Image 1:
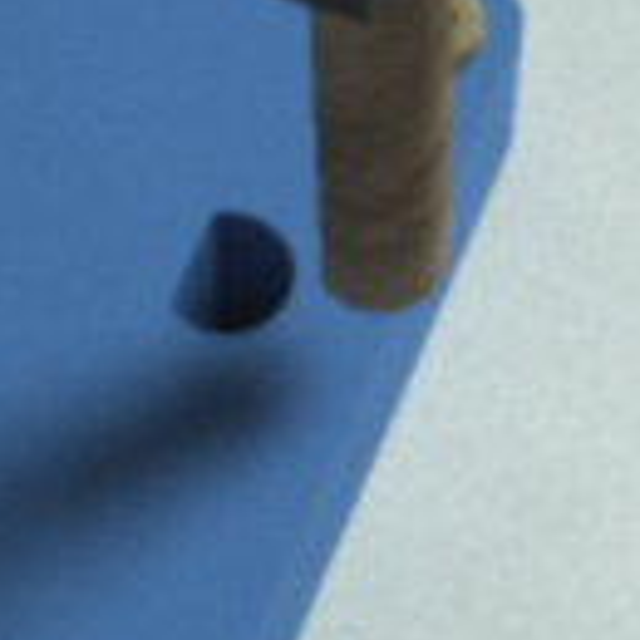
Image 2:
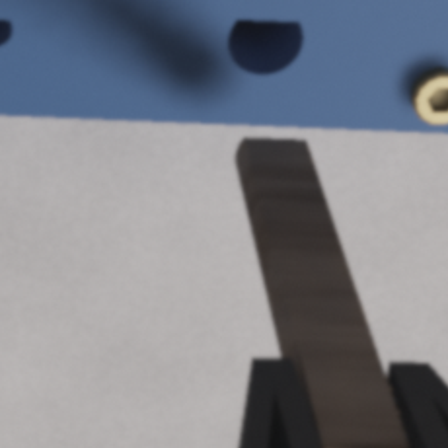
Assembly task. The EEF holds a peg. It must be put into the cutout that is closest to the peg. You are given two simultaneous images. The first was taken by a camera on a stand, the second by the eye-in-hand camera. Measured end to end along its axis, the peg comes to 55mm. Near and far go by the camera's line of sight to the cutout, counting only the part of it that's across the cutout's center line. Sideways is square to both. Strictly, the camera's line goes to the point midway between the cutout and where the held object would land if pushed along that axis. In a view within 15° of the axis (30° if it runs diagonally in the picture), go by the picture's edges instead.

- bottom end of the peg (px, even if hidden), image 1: (379, 253)
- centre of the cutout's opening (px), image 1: (227, 272)
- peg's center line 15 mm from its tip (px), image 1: (377, 142)
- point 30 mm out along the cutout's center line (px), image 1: (214, 44)
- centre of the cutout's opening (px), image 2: (265, 40)
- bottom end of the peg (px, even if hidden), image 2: (271, 155)
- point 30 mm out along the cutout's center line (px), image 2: (308, 166)
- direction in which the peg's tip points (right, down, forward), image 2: [0.01, -0.49, 0.87]
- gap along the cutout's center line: 9.2 mm
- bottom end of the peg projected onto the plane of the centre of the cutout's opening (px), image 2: (260, 118)
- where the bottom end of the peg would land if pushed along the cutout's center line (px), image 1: (377, 317)
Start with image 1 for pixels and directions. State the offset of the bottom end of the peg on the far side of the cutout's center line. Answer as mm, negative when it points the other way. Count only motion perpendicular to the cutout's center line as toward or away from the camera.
-3.3
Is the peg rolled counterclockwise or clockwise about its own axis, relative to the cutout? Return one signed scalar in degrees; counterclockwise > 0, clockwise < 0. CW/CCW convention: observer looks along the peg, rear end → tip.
0
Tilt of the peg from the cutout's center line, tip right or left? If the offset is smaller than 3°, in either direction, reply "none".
none
